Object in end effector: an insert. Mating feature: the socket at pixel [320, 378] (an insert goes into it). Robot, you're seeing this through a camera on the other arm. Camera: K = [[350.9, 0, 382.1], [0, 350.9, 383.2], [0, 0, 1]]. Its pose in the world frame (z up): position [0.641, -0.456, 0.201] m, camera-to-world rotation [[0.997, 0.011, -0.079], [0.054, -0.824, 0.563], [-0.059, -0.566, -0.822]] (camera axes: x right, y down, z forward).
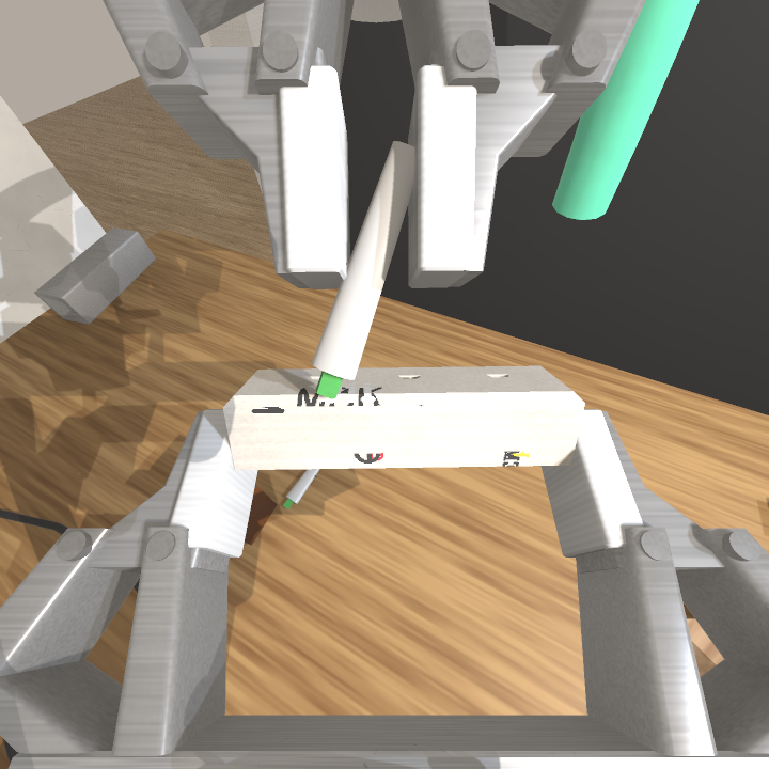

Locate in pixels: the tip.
[324, 395]
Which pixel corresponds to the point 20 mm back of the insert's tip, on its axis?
[360, 290]
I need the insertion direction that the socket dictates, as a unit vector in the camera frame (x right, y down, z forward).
[0.01, 0.93, 0.38]
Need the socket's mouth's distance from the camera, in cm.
7.7 cm
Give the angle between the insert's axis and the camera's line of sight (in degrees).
69.6
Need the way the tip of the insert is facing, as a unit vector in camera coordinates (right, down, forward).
[-0.34, 0.90, 0.27]
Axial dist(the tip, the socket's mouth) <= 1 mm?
yes
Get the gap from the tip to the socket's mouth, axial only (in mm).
1
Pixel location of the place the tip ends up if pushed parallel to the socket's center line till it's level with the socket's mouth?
[325, 399]
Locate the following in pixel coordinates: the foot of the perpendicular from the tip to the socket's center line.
[320, 374]
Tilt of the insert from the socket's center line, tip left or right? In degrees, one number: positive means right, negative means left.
-21.3
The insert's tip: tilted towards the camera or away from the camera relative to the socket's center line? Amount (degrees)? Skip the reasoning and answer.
1.4° towards
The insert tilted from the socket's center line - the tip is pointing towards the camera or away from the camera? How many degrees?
1.4° towards
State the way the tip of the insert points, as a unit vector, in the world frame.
[-0.35, -0.61, -0.71]
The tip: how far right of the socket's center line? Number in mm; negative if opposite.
+1
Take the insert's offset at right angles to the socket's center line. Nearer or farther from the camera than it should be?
nearer
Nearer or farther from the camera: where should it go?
farther
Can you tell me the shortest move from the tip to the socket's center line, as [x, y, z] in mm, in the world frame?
[-3.5, 9.3, -6.1]
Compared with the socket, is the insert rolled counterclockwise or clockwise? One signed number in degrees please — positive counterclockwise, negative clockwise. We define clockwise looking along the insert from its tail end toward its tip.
-6.7
